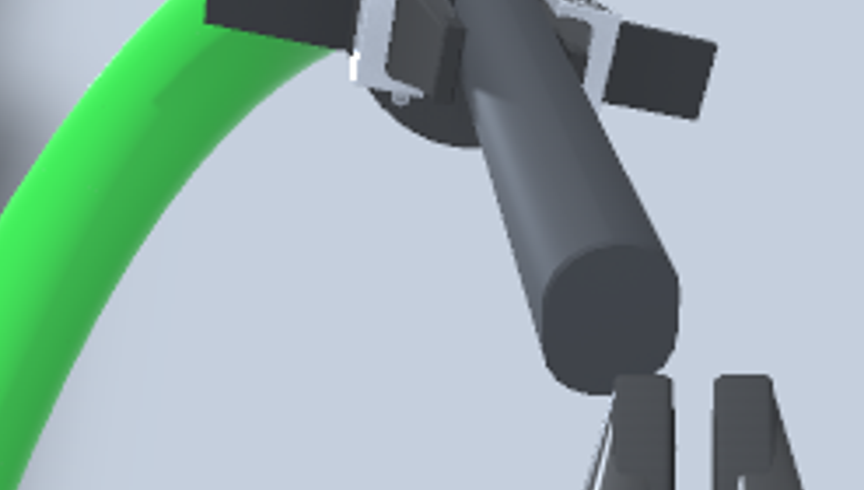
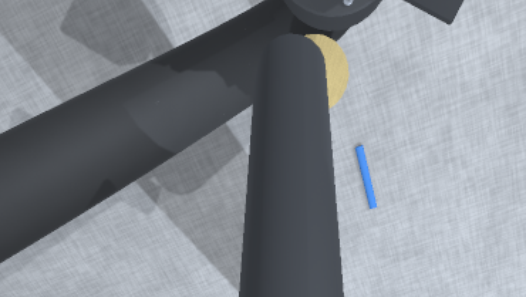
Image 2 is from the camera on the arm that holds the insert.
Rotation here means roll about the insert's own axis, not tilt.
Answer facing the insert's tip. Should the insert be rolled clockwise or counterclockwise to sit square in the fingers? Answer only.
clockwise
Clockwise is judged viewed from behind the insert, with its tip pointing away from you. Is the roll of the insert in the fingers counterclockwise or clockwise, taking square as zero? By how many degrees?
clockwise, 15 degrees
